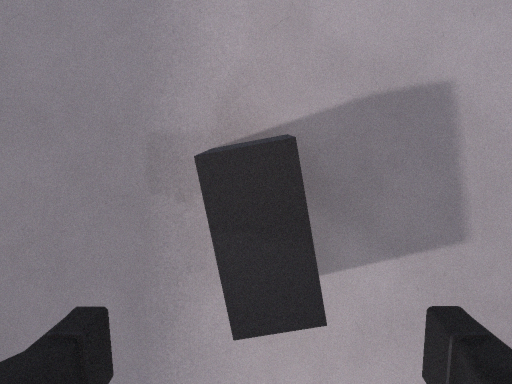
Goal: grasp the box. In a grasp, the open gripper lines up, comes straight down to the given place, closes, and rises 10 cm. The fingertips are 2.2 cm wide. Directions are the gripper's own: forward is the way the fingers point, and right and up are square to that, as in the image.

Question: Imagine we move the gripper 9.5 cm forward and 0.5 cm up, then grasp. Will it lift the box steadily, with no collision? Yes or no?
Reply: Yes
